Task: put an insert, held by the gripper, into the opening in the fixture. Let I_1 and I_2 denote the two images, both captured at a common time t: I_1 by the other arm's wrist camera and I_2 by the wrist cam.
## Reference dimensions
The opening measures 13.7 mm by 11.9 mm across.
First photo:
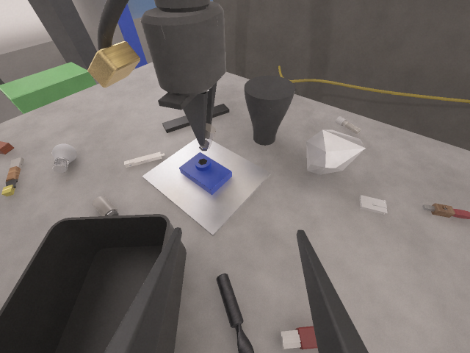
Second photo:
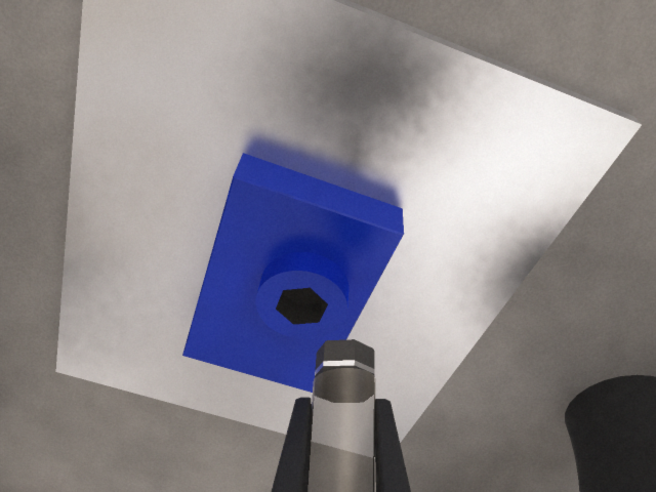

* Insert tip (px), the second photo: (345, 349)
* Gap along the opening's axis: 16 mm
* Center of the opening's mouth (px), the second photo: (301, 306)
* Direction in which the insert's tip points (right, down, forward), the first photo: [-0.33, 0.52, 0.79]

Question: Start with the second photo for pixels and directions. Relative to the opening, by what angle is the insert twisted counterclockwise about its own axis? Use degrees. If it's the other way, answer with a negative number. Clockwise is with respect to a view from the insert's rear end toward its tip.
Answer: 1

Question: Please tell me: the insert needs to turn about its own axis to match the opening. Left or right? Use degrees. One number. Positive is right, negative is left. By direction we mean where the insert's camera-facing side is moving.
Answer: 1
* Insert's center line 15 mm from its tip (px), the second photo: (342, 416)
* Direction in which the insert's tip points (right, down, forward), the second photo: [0.05, -0.86, 0.51]
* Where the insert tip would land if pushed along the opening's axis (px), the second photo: (348, 302)
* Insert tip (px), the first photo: (203, 147)
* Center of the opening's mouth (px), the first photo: (202, 161)
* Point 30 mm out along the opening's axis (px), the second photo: (285, 403)

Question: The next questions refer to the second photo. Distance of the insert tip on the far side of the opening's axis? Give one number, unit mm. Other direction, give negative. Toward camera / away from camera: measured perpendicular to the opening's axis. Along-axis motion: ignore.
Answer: -3

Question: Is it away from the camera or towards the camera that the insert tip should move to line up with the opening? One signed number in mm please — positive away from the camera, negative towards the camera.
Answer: 3
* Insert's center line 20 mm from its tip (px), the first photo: (206, 138)

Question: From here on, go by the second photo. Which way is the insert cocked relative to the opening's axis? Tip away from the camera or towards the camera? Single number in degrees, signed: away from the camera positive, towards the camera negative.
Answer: -22
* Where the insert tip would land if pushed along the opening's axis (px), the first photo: (205, 155)
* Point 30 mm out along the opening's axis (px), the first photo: (199, 145)
